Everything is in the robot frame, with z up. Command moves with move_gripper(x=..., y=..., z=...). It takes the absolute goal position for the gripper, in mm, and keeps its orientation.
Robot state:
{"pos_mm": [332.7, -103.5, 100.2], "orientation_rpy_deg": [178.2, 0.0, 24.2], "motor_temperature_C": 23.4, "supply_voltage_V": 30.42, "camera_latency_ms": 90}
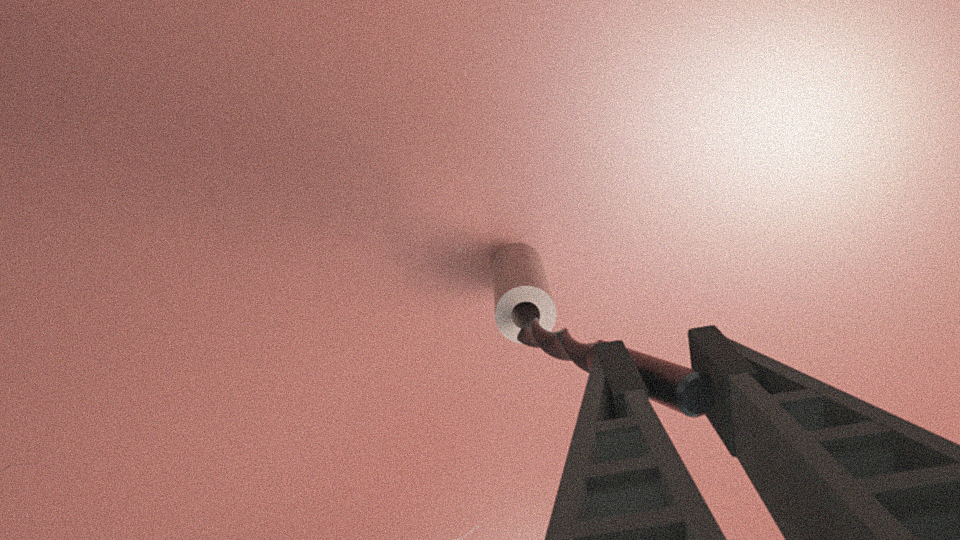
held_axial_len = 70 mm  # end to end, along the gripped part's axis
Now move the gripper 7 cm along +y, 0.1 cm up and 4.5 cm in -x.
move_gripper(x=287.7, y=-33.5, z=101.2)
